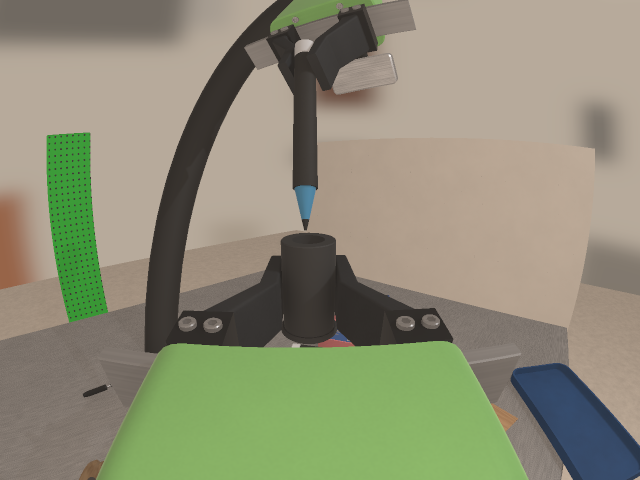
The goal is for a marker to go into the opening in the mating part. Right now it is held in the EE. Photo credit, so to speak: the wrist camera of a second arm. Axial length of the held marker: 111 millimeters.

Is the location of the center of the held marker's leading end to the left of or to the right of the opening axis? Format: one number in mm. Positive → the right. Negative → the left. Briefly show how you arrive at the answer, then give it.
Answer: Leading end at (305, 230), opening at (308, 239)
Gap along the axis ≈ 0.5 mm
Pushed straight in, it lands at (305, 231)
Its miss has a component of 2.8 px to the left
Scale that way ≈ 2.27 px/mm
Offset = 2.8 / 2.27 = 1.2 mm
Final answer: -1.2
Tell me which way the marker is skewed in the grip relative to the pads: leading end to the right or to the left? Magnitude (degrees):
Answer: right, 1 degree
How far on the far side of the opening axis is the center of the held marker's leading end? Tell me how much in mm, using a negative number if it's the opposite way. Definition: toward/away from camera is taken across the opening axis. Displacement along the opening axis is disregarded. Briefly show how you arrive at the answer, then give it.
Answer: Leading end at (305, 230), opening at (308, 239)
Gap along the axis ≈ 0.5 mm
Pushed straight in, it lands at (305, 231)
Its miss has a component of 7.8 px further from the camera
Scale that way ≈ 0.57 px/mm
Offset = 7.8 / 0.57 = 13.7 mm
Final answer: 13.7
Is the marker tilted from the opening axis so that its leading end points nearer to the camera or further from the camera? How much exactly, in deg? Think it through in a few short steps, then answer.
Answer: If it were straight, the marker would be seen about 76° from end-on
It's seen about 99° from end-on
Its back end leans 99 - 76 = 23° further from the camera, so its leading end points nearer to the camera
Final answer: nearer, 23 degrees
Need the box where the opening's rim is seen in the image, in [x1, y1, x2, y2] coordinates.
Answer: [291, 235, 325, 243]
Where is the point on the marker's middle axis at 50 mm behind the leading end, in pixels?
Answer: (305, 132)
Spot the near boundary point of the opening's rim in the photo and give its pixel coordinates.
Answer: (308, 243)
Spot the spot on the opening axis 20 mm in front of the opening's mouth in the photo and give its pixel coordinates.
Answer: (308, 191)
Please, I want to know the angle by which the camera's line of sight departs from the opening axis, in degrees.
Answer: 75 degrees
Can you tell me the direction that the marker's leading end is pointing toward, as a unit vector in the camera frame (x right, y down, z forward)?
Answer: [0.01, 0.99, -0.11]
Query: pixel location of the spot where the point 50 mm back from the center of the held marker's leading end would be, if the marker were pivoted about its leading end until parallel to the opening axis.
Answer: (304, 120)
